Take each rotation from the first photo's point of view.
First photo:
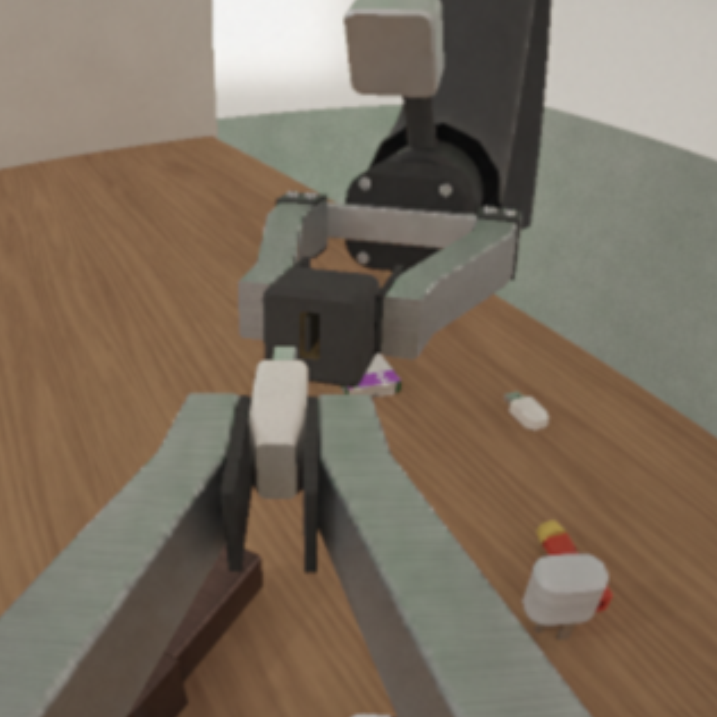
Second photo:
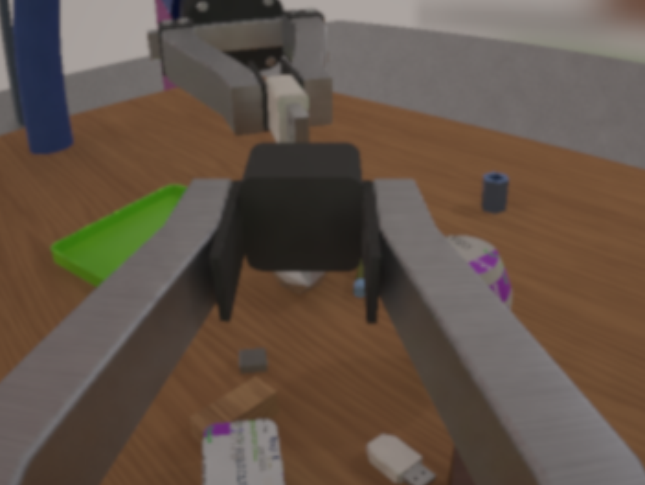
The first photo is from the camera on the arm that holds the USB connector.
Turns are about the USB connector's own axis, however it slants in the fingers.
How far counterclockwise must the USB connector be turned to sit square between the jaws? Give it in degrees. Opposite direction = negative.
0
